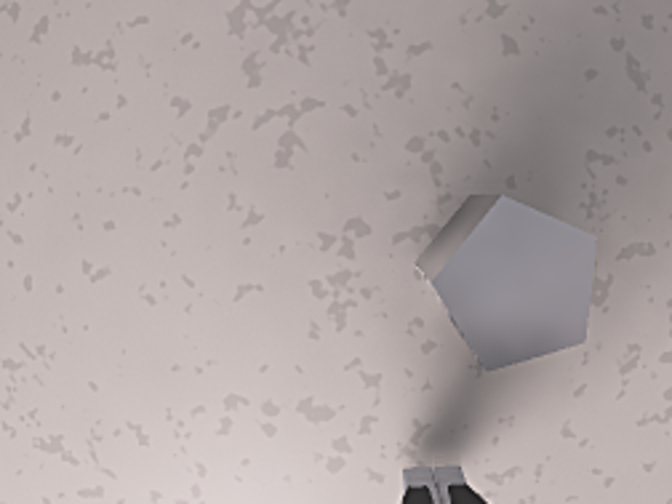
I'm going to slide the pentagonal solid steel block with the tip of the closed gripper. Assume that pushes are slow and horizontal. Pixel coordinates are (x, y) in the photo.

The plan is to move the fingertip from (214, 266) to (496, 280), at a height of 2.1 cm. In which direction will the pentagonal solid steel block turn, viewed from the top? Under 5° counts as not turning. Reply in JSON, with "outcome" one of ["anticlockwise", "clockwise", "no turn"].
{"outcome": "no turn"}

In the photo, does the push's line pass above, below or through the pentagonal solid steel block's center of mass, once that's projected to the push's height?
Through it

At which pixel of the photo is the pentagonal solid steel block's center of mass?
(503, 275)

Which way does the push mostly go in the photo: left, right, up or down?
right
